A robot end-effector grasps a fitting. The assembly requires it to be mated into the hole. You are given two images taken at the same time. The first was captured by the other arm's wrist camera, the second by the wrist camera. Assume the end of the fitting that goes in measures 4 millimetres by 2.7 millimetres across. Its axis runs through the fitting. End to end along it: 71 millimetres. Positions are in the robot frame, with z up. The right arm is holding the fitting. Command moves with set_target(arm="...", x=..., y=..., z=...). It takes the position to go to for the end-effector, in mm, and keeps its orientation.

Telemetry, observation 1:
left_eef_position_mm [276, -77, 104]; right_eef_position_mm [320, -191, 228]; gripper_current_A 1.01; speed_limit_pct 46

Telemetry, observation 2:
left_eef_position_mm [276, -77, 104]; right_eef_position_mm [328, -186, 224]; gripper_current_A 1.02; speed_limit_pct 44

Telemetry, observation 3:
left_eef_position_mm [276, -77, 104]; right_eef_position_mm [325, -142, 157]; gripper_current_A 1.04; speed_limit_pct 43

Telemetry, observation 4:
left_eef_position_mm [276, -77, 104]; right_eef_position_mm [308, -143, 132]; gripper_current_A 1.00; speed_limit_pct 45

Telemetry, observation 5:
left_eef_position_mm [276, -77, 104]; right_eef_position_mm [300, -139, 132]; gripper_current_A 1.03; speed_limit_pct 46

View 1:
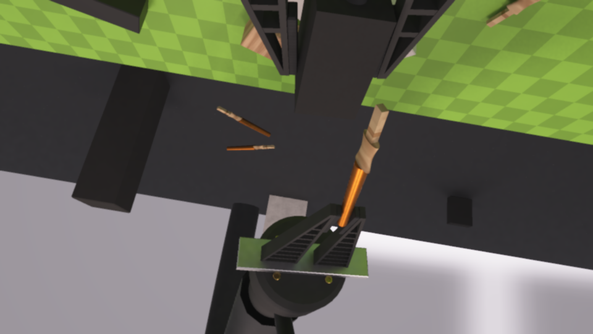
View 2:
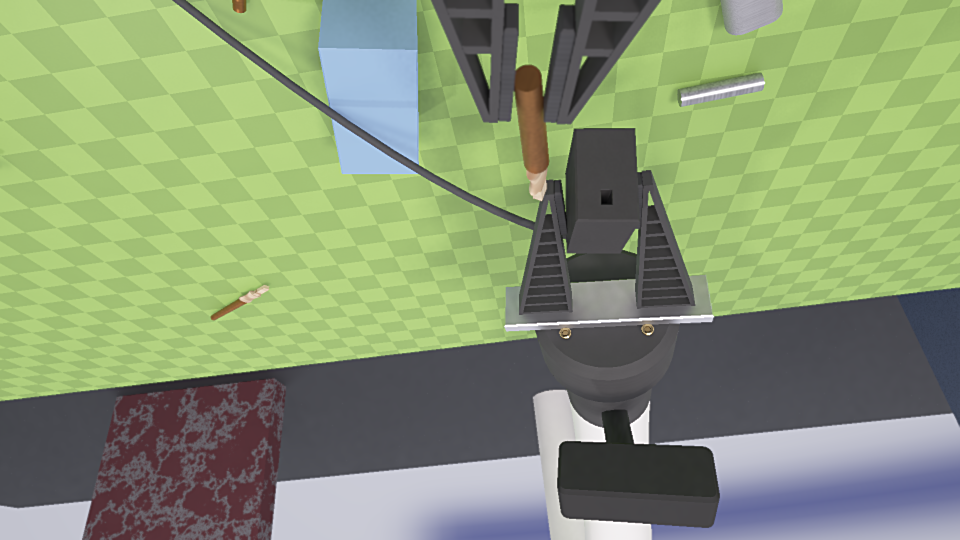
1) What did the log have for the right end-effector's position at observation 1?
[320, -191, 228]
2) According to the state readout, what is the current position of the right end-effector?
[300, -139, 132]
